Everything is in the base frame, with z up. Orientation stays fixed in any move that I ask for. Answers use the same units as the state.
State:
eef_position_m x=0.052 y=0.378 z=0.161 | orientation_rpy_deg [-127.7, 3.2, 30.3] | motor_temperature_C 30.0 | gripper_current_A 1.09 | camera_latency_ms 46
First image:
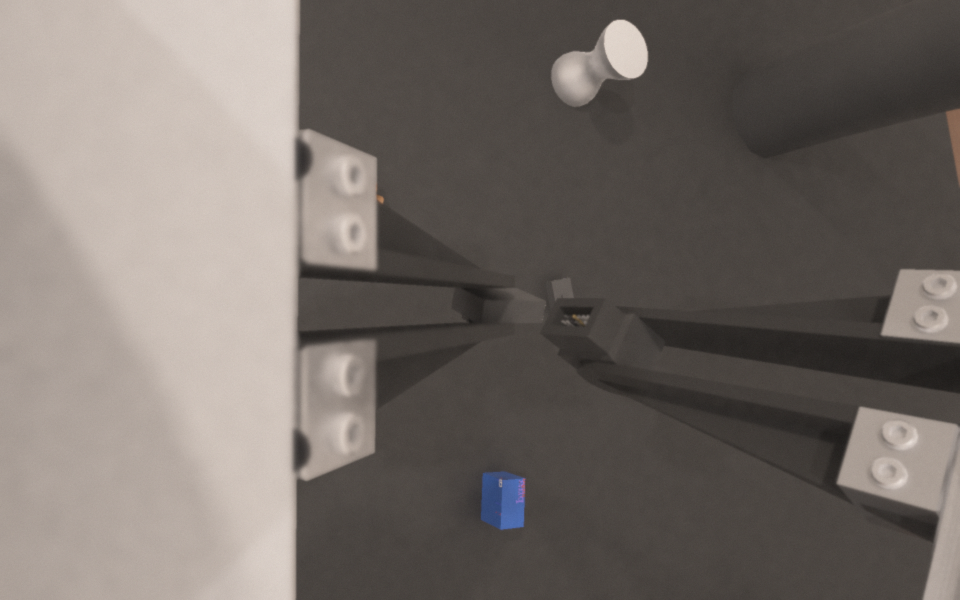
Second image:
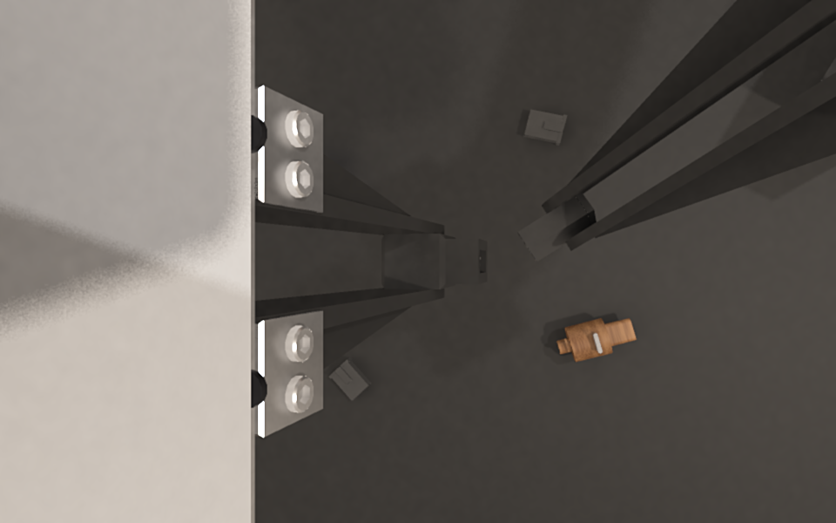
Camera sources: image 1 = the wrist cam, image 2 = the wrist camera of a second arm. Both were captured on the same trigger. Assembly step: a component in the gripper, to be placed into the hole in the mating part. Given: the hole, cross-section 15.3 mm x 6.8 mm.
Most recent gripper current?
1.09 A

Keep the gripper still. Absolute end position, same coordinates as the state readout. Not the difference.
x=0.052 y=0.378 z=0.161
